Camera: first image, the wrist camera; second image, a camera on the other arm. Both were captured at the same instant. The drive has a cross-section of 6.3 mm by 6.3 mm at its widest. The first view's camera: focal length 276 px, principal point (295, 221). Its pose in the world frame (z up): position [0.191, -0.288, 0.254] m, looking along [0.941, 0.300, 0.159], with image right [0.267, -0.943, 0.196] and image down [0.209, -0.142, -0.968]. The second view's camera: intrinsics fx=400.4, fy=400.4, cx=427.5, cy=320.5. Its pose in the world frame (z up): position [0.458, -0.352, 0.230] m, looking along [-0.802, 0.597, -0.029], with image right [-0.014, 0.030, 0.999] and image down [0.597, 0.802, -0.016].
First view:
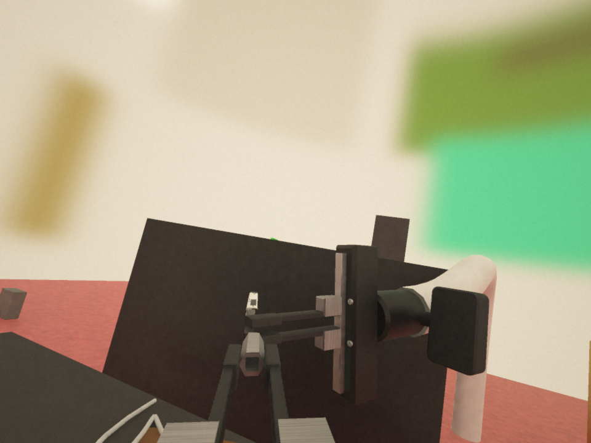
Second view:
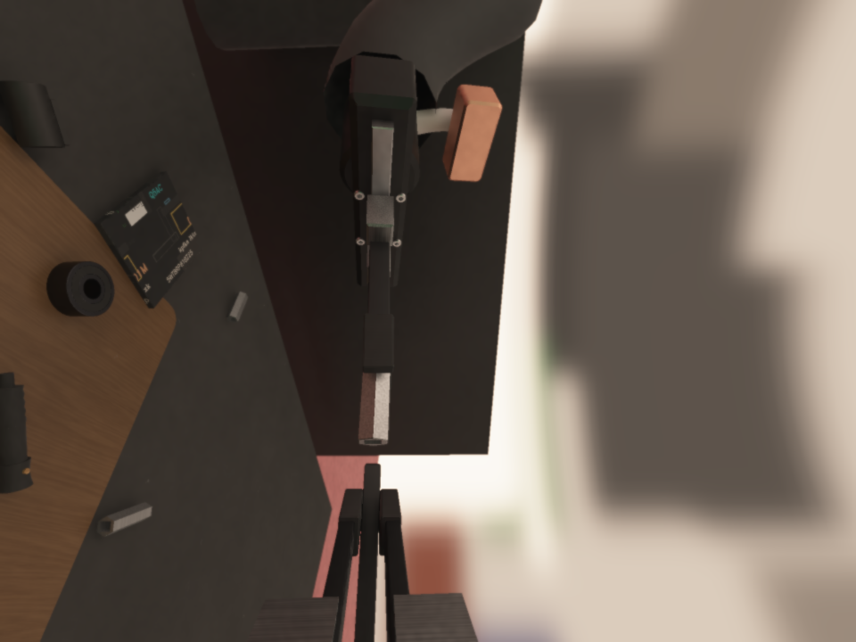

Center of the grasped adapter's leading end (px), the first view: (253, 341)
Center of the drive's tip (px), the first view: (248, 337)
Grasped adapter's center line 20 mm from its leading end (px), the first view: (252, 353)
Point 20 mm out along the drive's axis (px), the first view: (247, 347)
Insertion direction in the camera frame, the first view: [-0.13, 0.12, 0.98]
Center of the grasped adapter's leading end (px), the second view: (373, 442)
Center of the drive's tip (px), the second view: (373, 464)
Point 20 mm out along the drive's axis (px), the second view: (375, 413)
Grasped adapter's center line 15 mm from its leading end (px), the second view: (374, 404)
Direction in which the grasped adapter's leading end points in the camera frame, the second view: [0.02, 0.87, -0.49]
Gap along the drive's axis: 7.8 mm
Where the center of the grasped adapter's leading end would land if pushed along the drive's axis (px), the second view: (371, 463)
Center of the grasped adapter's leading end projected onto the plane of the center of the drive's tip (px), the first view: (253, 338)
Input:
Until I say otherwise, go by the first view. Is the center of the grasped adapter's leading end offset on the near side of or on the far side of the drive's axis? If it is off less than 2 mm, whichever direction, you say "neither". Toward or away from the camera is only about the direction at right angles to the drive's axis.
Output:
neither
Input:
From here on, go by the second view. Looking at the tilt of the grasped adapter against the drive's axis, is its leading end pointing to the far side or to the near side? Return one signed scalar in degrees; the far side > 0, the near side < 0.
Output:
0
